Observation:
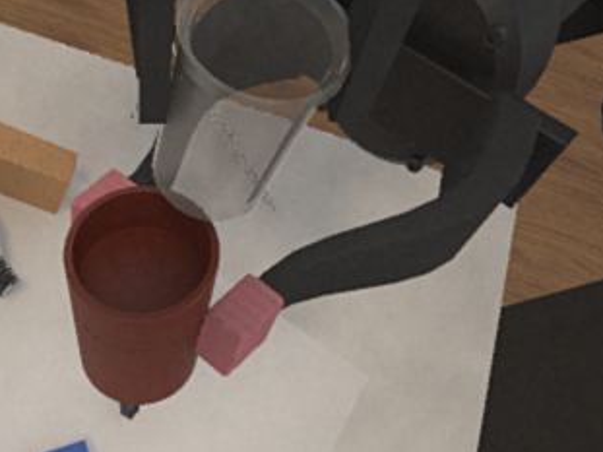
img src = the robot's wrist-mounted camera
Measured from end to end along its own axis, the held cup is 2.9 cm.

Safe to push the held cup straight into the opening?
No. Swing the held cup's tail end 10° left, pivoting on its leading end. Shift the held cup 12 mm left and 12 mm to the near side. Then slide it straight in.

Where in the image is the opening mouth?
(140, 250)

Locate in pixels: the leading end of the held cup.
(209, 171)

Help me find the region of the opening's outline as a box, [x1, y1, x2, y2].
[72, 191, 211, 313]

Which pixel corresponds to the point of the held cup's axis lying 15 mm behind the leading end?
(234, 108)

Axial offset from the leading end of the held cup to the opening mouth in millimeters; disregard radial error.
10 mm

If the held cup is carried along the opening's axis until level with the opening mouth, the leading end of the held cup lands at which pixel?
(204, 204)
